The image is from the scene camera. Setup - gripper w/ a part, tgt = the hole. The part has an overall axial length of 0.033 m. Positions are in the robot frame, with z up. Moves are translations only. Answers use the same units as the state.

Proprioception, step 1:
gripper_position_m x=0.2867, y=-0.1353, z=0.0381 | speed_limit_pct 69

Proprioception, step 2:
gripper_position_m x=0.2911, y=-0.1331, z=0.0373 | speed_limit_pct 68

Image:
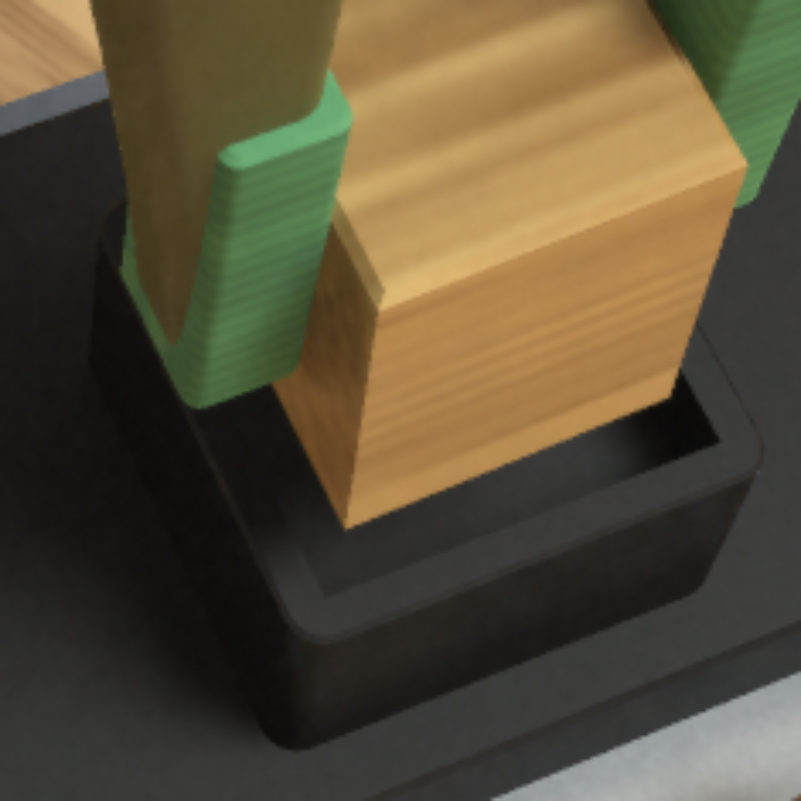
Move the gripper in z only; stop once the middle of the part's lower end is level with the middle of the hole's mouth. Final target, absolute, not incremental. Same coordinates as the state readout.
x=0.2911, y=-0.1331, z=0.0266
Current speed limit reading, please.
68%
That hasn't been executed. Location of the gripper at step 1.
x=0.2867, y=-0.1353, z=0.0381
